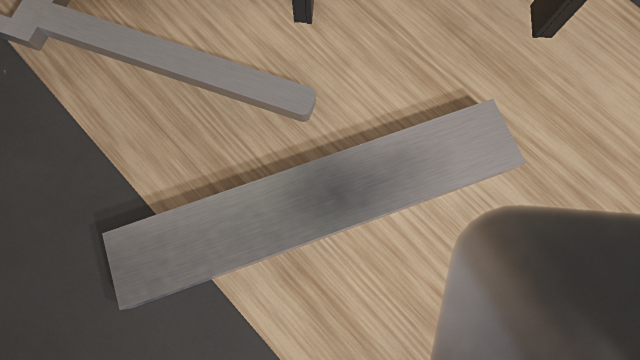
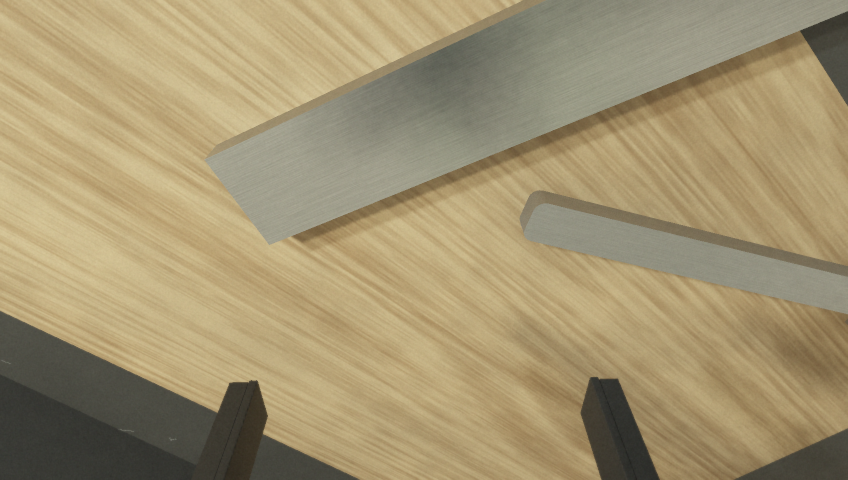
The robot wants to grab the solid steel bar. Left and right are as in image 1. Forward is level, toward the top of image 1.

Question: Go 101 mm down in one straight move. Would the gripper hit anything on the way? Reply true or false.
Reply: true
